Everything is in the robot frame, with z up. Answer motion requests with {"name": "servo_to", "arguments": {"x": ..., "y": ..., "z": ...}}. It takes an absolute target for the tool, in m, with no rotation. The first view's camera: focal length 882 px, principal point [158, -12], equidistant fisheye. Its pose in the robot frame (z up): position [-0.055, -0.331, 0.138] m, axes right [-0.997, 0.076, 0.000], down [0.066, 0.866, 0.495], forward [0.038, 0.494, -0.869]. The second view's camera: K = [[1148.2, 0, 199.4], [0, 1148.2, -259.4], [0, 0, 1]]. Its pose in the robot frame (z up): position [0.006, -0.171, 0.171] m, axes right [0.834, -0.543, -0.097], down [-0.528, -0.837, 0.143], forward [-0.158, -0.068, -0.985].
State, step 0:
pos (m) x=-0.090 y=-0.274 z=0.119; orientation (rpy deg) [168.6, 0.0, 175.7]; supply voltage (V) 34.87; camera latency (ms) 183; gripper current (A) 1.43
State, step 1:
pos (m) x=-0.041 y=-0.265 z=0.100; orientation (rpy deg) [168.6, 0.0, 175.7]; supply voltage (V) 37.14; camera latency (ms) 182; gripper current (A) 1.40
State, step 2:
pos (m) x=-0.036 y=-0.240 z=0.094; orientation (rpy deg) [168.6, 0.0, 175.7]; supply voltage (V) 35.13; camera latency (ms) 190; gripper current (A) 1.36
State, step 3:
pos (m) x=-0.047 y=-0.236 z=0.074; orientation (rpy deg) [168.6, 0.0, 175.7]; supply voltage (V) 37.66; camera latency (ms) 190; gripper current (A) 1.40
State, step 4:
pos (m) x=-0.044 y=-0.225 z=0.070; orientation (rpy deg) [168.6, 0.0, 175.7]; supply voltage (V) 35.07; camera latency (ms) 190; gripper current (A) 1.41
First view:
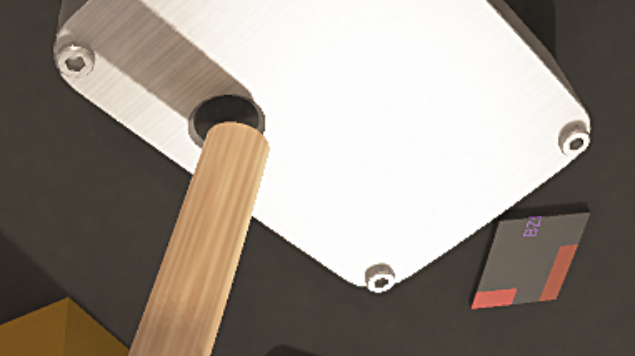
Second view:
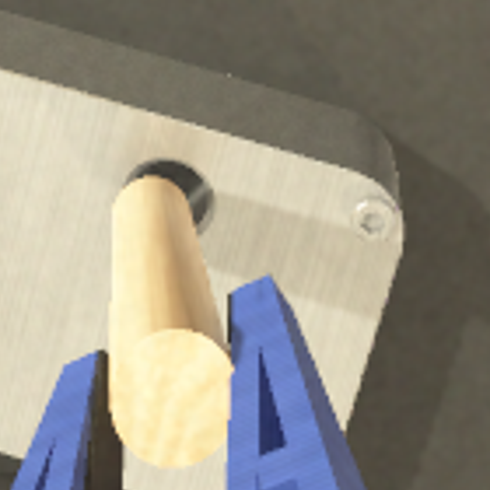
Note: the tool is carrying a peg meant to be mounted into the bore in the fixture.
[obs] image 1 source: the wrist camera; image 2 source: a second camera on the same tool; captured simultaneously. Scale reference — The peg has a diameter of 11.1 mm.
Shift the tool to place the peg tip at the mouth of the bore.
{"name": "servo_to", "arguments": {"x": -0.042, "y": -0.226, "z": 0.066}}
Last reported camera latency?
190 ms
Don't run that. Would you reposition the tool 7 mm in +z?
{"name": "servo_to", "arguments": {"x": -0.044, "y": -0.225, "z": 0.077}}
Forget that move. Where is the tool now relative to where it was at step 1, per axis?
x=-0.003 y=0.040 z=-0.030
